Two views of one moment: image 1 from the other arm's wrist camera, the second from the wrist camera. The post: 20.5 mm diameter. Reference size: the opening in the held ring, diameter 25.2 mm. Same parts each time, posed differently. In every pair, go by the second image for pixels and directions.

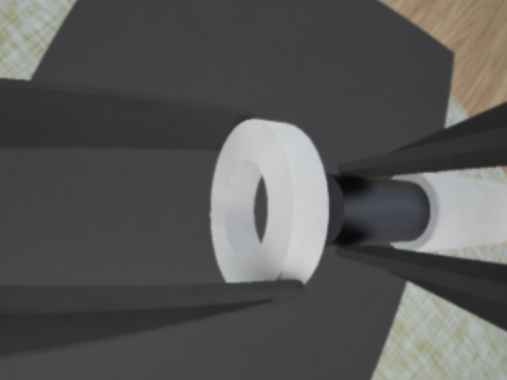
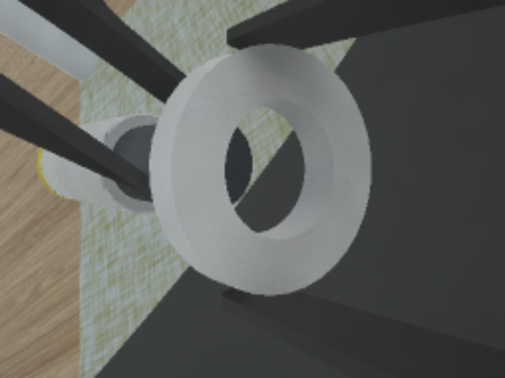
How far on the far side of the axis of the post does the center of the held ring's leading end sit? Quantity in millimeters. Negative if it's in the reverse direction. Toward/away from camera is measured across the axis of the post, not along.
+1.9

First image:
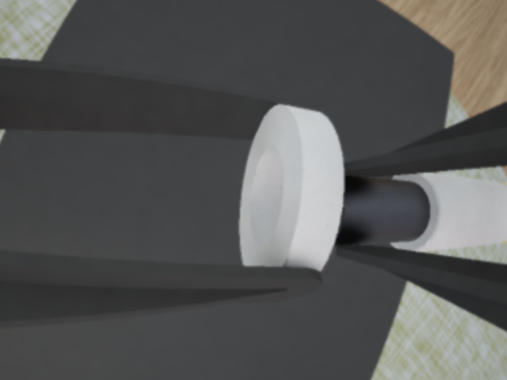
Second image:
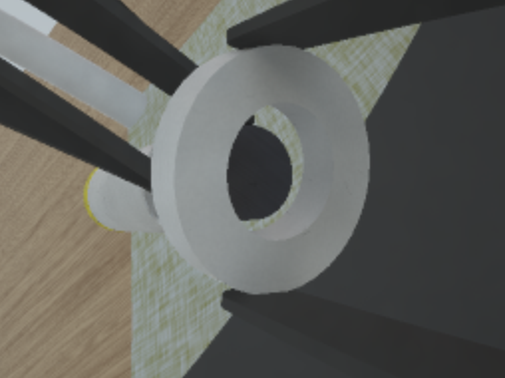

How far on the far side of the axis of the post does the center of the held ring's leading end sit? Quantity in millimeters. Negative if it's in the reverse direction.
-4.9

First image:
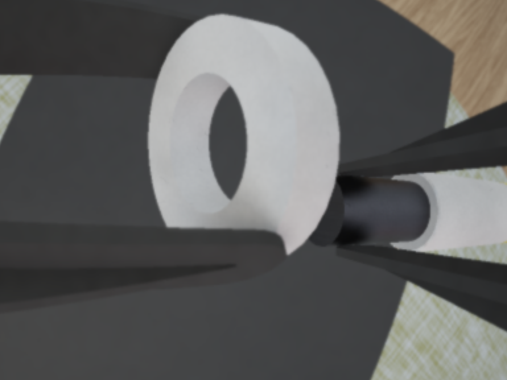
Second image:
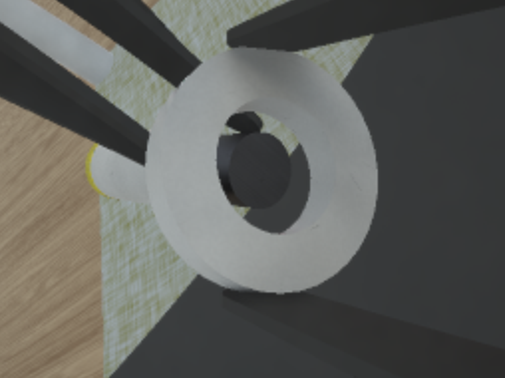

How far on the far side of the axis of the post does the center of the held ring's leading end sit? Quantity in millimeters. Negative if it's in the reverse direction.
-24.6

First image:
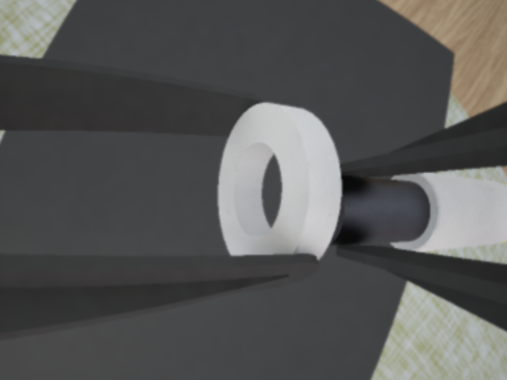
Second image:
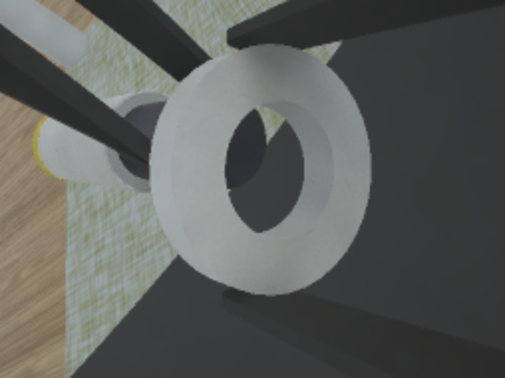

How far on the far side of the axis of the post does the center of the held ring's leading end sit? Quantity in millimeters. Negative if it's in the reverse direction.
+0.2

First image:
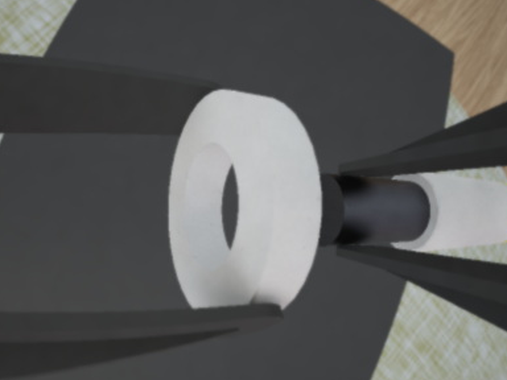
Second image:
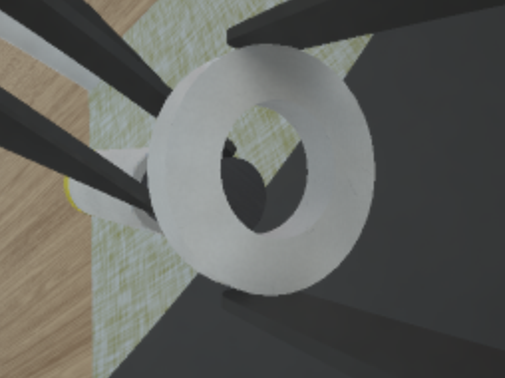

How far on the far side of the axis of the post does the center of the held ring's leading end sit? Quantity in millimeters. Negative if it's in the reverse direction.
-13.8

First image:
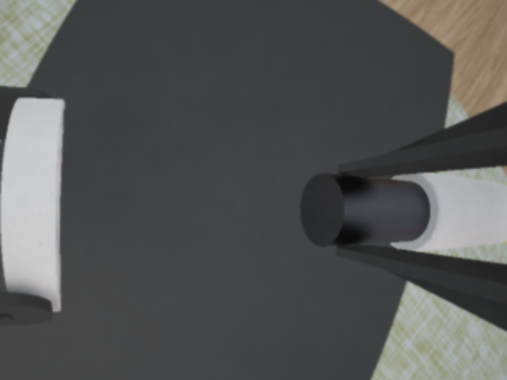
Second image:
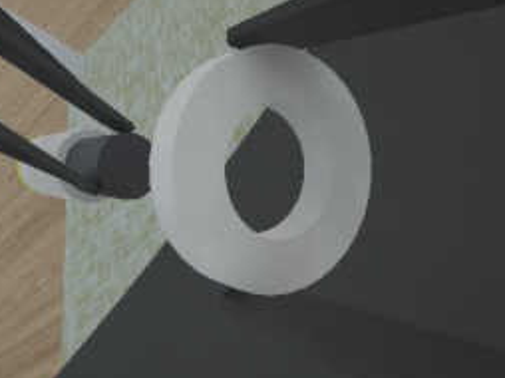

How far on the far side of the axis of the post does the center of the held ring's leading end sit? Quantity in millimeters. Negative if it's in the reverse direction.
0.0
